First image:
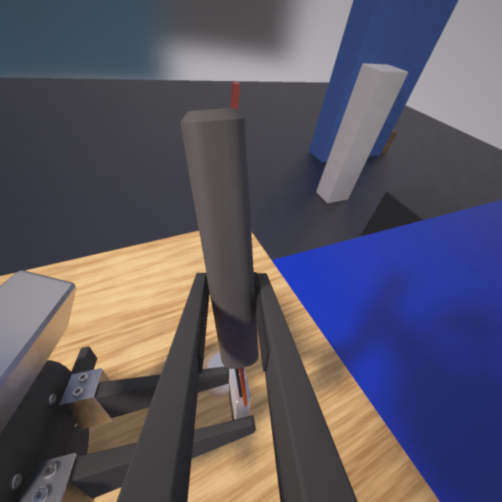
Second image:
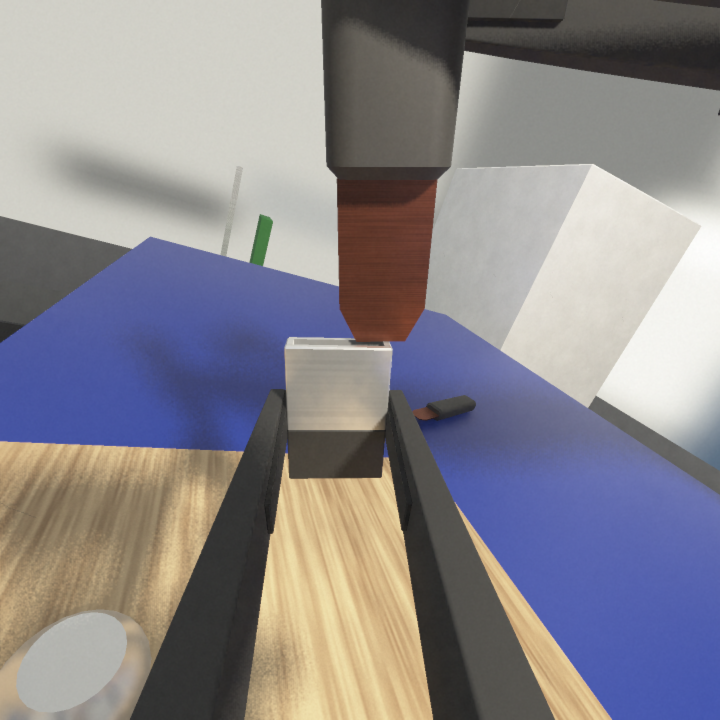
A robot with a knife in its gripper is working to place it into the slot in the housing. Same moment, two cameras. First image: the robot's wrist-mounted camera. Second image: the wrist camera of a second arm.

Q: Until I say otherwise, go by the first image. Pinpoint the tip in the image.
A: (243, 395)
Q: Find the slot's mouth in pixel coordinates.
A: (239, 377)
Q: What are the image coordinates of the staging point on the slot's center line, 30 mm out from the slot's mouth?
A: (242, 336)
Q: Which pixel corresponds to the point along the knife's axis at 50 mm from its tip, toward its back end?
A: (234, 316)
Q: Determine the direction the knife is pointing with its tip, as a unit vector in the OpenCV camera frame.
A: [0.06, 0.87, 0.50]
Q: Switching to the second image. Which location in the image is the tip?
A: (380, 340)
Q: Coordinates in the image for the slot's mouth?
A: (338, 342)
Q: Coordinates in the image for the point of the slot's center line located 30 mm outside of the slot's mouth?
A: (342, 195)
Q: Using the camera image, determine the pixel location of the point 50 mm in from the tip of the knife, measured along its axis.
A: (391, 58)
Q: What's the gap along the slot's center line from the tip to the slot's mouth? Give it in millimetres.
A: 0.4 mm
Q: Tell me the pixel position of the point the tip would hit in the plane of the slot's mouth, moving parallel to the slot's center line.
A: (380, 342)
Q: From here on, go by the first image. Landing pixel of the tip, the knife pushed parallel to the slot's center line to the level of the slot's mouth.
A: (243, 395)
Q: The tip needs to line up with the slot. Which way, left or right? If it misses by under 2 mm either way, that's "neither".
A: Left
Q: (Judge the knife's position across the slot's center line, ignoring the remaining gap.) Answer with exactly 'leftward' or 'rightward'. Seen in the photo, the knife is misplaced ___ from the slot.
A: rightward
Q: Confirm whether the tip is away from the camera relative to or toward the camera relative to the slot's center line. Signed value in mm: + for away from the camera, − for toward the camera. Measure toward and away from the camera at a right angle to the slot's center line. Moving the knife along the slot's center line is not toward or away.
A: -9.0
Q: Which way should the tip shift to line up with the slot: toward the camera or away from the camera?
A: Away
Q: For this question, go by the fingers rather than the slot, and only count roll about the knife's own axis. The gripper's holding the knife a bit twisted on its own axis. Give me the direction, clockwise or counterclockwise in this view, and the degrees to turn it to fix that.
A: Clockwise, 5°
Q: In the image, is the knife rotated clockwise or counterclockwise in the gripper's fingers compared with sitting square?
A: counterclockwise
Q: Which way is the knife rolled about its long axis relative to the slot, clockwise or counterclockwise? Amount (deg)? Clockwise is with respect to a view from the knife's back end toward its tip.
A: Clockwise, 2°
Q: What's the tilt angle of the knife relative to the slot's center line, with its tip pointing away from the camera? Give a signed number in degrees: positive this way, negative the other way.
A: -1
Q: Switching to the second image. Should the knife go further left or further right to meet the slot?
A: left
